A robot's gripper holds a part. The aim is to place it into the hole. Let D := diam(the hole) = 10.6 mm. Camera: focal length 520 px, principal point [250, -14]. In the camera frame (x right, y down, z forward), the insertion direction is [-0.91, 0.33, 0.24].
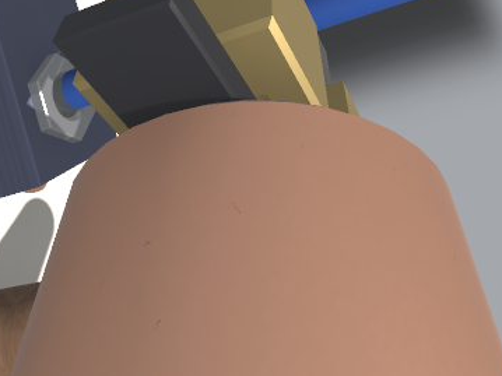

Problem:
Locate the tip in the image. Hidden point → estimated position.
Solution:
[74, 89]

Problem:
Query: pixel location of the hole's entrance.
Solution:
[69, 96]

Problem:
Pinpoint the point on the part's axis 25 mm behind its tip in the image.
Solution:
[159, 60]

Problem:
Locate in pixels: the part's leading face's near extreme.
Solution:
[62, 93]

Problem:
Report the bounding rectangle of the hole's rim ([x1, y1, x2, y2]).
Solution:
[55, 76, 82, 116]

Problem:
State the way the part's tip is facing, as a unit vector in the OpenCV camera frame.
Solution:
[-0.91, 0.33, 0.24]

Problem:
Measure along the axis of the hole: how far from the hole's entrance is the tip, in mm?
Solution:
2 mm

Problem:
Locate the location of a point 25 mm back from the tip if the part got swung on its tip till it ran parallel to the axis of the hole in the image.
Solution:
[159, 60]

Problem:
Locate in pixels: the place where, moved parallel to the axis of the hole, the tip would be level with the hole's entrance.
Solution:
[67, 91]

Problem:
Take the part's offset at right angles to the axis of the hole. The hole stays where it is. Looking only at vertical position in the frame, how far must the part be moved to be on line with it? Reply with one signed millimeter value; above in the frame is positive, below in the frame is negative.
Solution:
-1 mm

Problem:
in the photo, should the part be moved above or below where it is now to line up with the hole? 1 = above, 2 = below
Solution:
2

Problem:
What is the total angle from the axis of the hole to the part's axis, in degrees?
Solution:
0°
